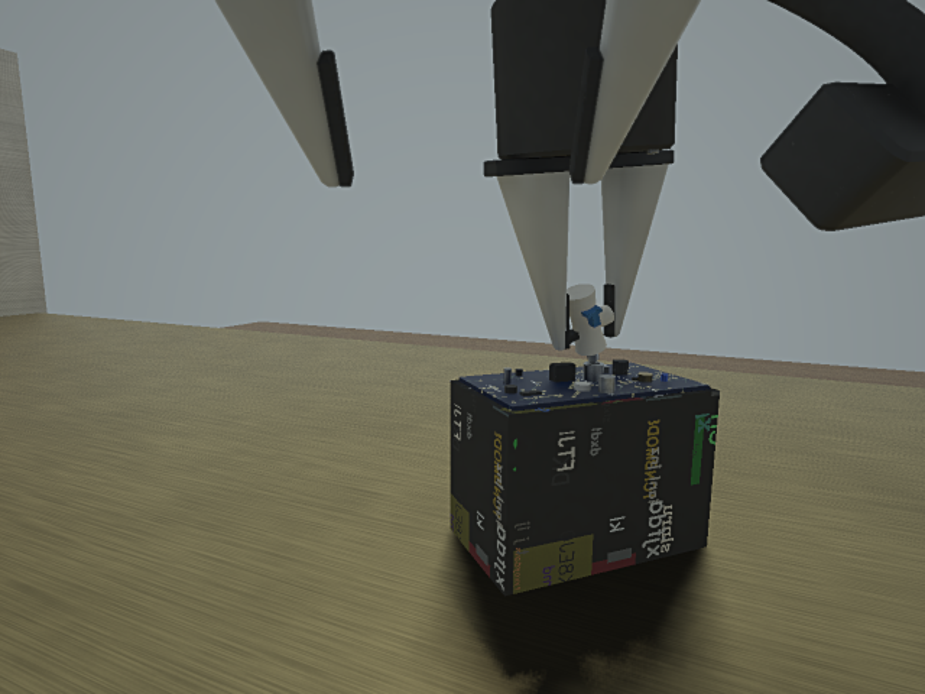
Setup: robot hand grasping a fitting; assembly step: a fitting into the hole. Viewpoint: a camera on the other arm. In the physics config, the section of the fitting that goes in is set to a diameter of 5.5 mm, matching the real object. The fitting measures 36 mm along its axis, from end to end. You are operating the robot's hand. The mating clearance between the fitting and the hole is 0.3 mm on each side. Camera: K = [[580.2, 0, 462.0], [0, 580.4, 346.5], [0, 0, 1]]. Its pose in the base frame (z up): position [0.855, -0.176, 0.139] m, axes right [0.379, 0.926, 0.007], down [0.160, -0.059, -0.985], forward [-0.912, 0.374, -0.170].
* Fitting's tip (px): [593, 359]
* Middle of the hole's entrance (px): [593, 363]
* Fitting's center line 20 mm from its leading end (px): [585, 322]
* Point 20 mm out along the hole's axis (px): [595, 320]
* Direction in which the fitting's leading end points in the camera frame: [0.29, 0.83, 0.47]
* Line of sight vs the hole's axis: 79 deg
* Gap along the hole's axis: 1.8 mm
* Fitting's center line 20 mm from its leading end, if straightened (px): [595, 316]
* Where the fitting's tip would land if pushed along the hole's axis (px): [593, 362]
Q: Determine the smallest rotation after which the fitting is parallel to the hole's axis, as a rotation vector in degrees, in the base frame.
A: [-24, -11, 0]
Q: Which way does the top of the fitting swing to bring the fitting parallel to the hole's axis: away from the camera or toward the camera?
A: Away
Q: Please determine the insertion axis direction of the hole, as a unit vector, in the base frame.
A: [0.00, 0.00, -1.00]
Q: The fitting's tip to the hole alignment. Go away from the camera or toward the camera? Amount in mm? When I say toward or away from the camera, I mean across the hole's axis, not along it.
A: Can't tell exactly from this view: somewhere between 12.0 mm toward and 3.0 mm away. I'd look again from closer, or from another side.
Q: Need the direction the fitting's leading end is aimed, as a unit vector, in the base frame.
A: [-0.19, 0.40, -0.90]
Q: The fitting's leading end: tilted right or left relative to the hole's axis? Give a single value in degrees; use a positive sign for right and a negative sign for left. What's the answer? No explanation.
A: +12
